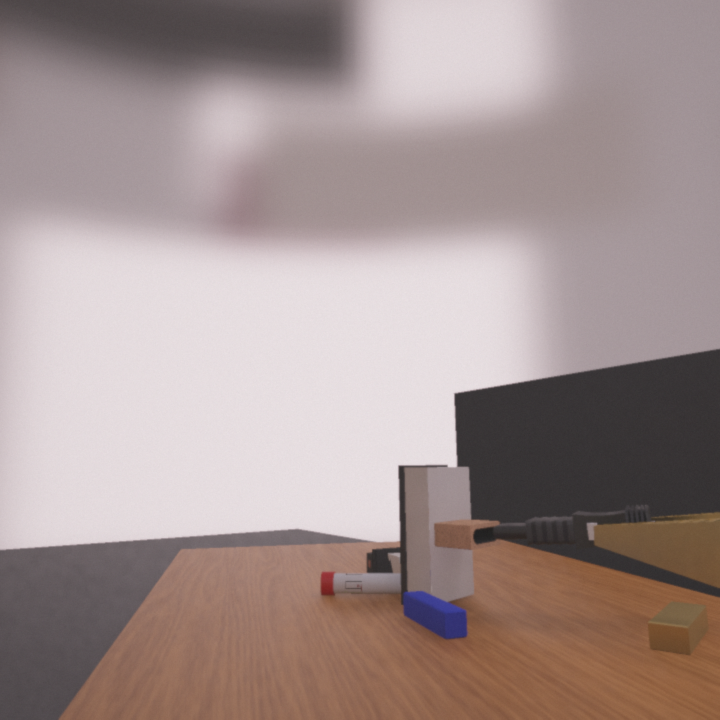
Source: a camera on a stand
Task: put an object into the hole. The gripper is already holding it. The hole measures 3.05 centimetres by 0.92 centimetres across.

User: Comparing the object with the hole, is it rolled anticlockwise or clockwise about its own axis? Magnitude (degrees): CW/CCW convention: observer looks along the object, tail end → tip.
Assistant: 0°

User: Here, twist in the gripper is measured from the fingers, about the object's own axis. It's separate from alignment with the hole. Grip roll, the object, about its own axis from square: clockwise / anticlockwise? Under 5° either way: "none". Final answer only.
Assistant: none

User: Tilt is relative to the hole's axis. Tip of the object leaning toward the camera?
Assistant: Yes

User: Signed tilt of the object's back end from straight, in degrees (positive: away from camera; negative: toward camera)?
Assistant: +17°

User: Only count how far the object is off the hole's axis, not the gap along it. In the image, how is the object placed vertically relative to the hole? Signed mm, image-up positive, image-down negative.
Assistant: +3.1 mm

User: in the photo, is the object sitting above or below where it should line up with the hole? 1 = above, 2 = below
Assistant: 1

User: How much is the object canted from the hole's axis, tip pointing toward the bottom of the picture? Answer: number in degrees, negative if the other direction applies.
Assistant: 5

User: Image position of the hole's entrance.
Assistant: [485, 535]

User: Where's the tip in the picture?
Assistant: [498, 531]

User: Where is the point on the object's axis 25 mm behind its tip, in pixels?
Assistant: [536, 530]

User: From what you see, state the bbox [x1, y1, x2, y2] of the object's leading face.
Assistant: [493, 523, 503, 539]

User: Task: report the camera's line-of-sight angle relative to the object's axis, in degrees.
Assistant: 76°

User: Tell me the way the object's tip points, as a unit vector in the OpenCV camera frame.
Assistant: [-0.90, 0.14, 0.42]

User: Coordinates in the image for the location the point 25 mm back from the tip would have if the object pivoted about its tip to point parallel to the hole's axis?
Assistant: [533, 533]

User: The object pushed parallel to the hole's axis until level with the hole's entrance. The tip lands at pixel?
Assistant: [485, 530]
